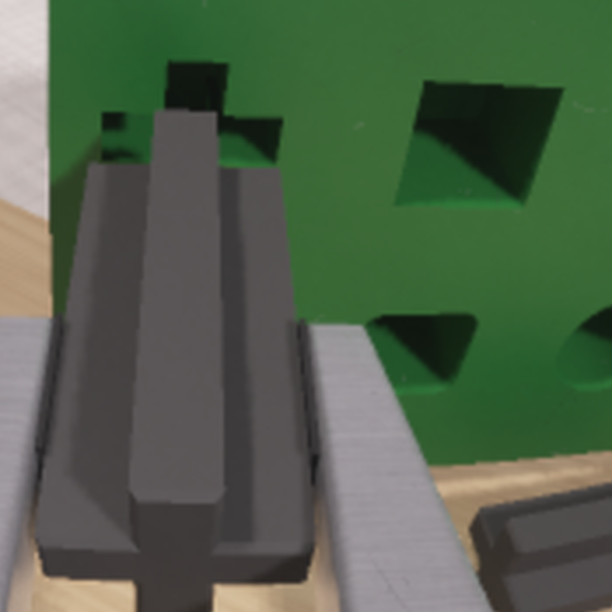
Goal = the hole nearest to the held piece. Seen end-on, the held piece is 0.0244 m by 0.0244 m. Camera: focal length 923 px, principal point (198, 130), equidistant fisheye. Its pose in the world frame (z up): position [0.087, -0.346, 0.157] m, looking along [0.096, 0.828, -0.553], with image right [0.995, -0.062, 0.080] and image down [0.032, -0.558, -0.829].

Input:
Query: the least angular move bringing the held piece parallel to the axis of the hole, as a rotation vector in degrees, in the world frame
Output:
[-1, 0, 4]
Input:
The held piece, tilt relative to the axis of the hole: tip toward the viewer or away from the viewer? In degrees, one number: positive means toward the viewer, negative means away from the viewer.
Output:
1
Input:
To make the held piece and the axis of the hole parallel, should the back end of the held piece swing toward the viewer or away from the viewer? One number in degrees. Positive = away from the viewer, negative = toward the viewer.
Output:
-1
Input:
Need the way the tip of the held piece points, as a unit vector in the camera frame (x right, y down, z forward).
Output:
[0.00, -0.57, 0.82]
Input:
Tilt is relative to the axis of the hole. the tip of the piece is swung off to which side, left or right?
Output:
right
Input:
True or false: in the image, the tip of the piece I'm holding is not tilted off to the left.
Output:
True
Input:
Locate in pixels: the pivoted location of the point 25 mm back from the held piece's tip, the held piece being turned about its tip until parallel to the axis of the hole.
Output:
(195, 323)
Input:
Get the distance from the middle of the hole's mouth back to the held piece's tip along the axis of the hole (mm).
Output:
10.3
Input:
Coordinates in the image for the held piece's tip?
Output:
(184, 185)
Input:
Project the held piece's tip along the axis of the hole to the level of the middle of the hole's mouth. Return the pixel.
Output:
(180, 141)
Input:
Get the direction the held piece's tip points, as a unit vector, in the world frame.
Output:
[0.06, 1.00, 0.02]
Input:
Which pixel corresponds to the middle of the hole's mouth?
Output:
(191, 139)
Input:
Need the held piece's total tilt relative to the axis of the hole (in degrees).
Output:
4
